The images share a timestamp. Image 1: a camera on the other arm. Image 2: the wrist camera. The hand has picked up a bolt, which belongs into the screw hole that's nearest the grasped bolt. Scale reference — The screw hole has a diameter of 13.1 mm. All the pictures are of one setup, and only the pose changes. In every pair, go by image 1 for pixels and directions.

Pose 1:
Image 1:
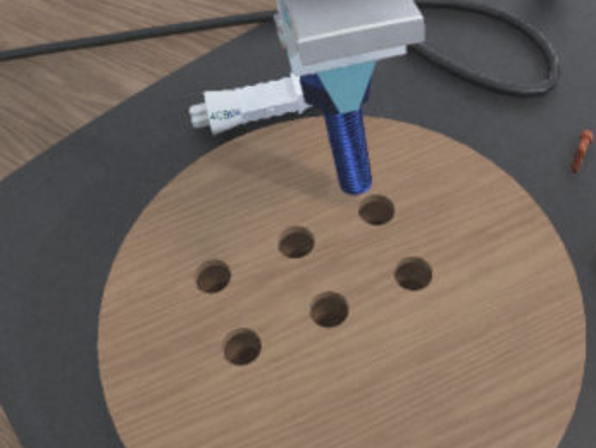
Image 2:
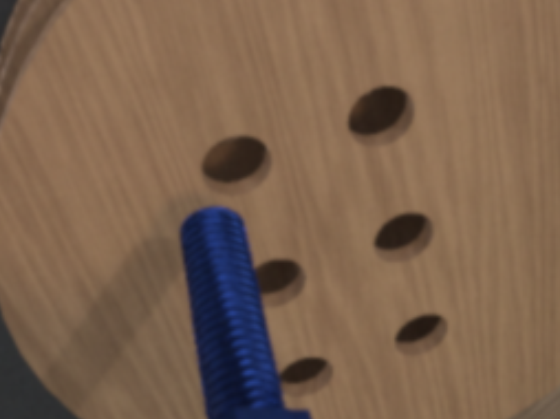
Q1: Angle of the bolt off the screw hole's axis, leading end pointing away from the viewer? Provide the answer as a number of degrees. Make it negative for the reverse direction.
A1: -3
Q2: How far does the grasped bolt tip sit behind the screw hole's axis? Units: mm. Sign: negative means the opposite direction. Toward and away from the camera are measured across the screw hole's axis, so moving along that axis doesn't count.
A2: 5.0
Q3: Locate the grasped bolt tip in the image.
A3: [355, 182]
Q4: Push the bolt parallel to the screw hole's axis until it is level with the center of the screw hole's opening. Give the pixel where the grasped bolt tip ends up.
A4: [355, 197]

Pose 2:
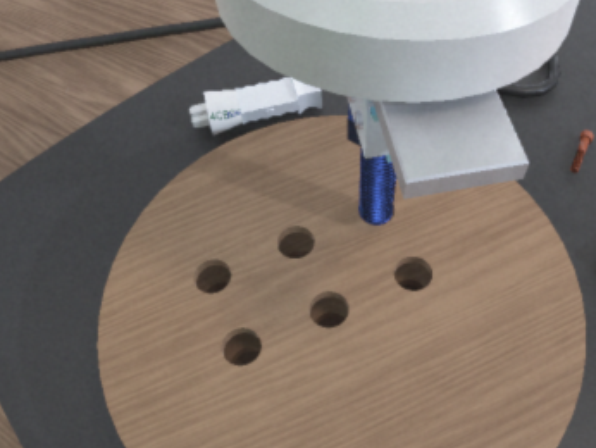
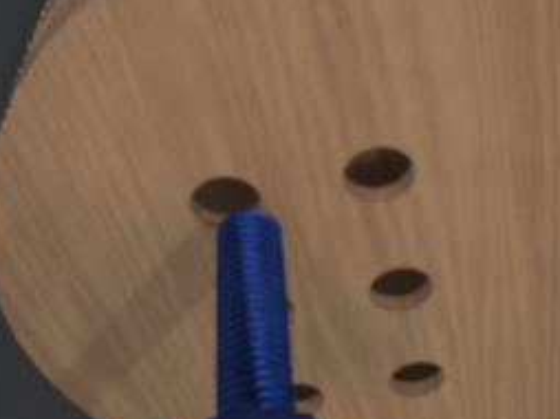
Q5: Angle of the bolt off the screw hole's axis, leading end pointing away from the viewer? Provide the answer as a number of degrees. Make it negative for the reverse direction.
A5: 1
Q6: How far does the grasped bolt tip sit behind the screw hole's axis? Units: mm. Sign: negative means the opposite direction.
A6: -4.4
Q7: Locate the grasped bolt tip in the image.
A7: [375, 211]
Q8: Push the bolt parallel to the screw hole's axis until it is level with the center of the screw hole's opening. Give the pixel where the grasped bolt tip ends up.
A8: [375, 220]
